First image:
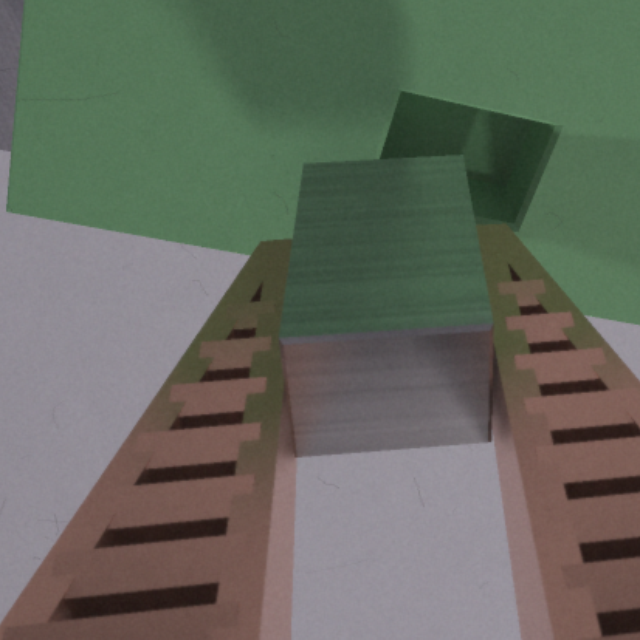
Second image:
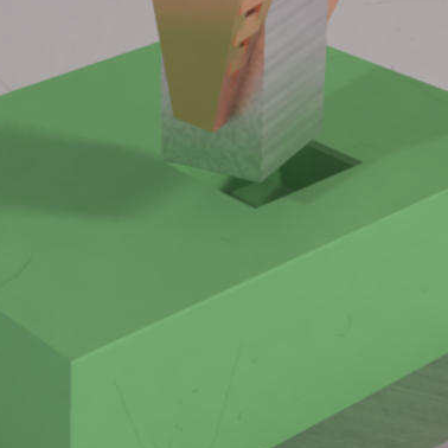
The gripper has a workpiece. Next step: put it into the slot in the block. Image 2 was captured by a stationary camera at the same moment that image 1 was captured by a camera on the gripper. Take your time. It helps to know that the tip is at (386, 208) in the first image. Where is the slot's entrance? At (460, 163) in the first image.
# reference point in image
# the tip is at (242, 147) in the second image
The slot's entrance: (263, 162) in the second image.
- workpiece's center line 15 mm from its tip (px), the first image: (388, 288)
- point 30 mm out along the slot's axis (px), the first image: (484, 335)
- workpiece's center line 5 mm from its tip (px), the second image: (243, 115)
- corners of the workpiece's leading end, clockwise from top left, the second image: (165, 160), (227, 115), (318, 134), (259, 182)
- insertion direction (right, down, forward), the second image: [0.05, 0.90, 0.44]
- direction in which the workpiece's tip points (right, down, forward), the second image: [0.08, 0.91, 0.40]
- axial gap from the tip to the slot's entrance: 7.1 mm
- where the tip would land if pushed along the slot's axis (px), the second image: (240, 191)
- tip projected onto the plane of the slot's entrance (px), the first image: (386, 175)
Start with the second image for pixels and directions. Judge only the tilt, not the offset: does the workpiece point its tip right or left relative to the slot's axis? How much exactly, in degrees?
2 degrees right
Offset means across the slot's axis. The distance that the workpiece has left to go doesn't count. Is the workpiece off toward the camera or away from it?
toward
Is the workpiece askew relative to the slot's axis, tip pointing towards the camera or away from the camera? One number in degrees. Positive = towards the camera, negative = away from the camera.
2
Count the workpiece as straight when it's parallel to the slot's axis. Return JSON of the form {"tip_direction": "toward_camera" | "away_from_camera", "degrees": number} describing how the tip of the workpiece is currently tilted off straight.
{"tip_direction": "toward_camera", "degrees": 2}
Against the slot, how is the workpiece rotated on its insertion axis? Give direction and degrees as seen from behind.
Anticlockwise 17°
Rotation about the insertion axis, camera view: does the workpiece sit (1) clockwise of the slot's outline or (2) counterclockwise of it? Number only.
2
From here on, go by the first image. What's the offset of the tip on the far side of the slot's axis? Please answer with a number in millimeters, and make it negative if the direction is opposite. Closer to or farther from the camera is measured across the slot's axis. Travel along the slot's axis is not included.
0.9
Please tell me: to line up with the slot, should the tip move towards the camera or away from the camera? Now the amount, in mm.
0.9 mm towards
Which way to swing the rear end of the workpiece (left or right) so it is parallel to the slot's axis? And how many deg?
1 degree left
